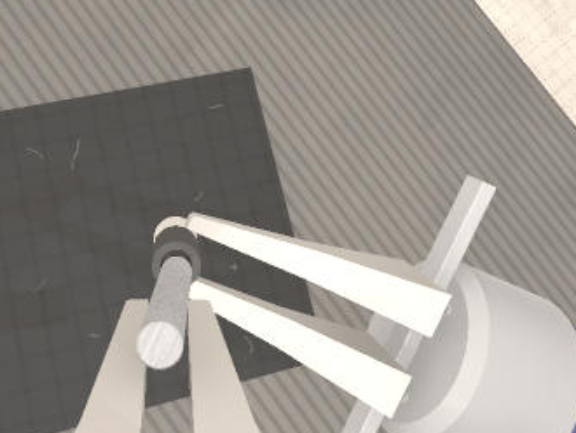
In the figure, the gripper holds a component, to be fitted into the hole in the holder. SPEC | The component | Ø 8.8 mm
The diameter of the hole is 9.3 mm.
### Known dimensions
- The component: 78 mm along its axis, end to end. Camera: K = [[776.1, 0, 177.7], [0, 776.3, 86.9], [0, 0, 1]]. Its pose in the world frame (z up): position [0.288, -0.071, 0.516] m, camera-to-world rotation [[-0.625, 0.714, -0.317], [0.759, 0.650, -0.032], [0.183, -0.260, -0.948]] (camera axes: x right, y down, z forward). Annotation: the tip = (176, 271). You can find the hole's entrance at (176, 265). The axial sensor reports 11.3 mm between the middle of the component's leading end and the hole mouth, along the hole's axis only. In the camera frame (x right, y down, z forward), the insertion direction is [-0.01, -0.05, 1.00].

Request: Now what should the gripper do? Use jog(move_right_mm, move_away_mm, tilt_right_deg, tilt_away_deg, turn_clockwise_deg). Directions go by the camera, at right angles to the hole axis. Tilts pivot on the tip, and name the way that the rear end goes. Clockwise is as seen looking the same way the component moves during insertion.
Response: jog(0.0, 1.5, 3, 7, 0)
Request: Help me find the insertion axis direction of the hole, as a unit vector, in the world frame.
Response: [-0.35, -0.07, -0.93]
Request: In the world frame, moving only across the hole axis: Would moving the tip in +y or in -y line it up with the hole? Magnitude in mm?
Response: 1.0 mm +y
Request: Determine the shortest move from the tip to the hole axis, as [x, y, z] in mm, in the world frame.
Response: [1.0, 1.0, -0.4]
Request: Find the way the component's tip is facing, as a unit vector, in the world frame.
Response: [-0.30, 0.04, -0.95]
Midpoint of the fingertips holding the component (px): (168, 306)
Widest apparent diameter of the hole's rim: 31 px
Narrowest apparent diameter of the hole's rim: 30 px
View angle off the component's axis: 10.2°
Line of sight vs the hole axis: 16.0°
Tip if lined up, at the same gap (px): (176, 276)
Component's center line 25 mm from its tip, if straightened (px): (177, 300)
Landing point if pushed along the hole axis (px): (176, 260)
